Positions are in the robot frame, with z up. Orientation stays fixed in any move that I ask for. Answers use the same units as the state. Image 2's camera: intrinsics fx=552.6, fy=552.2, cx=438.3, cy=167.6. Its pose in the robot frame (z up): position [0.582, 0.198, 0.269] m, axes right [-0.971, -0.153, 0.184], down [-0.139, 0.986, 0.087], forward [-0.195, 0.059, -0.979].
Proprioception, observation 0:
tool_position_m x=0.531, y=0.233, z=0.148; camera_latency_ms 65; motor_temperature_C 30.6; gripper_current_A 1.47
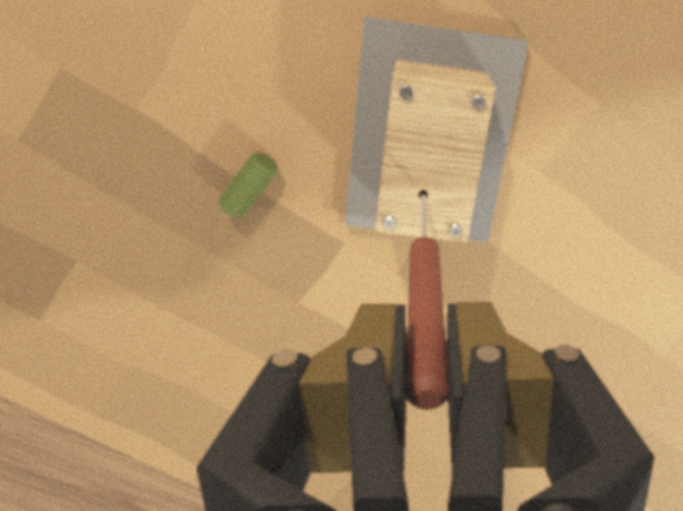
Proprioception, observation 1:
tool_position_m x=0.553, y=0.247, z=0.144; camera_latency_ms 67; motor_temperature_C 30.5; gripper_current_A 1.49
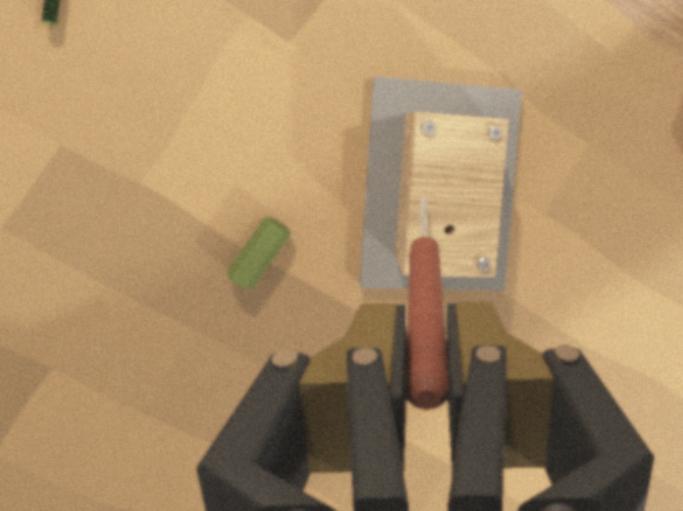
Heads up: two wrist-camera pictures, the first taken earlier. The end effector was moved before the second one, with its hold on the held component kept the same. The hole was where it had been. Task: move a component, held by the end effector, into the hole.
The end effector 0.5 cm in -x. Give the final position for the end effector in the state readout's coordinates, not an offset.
x=0.548, y=0.247, z=0.144
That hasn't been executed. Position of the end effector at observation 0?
x=0.531, y=0.233, z=0.148
